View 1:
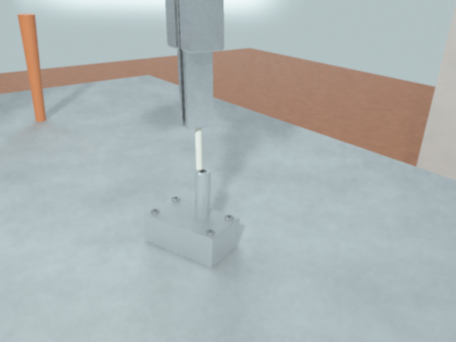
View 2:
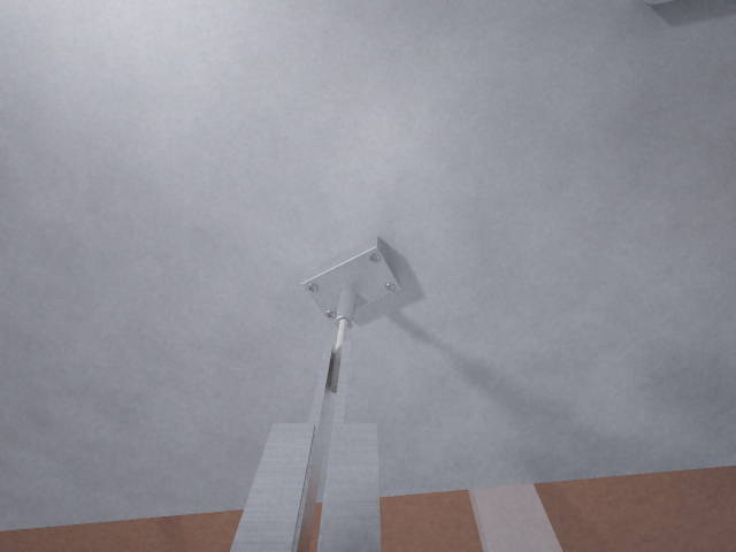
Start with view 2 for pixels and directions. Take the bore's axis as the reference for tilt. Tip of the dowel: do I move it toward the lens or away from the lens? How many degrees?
Toward the lens, 2.0°

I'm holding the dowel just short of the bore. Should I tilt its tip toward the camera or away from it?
Toward the camera.

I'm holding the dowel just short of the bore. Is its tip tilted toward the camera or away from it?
Away from the camera.

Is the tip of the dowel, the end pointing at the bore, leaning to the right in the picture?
No

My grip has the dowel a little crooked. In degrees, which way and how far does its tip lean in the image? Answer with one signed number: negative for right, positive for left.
1.6°

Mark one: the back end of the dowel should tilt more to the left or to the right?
left

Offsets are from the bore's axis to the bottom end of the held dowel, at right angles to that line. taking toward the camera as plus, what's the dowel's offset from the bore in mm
+2.6 mm

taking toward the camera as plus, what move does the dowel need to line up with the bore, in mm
-2.6 mm

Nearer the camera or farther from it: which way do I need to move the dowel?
Farther from it.
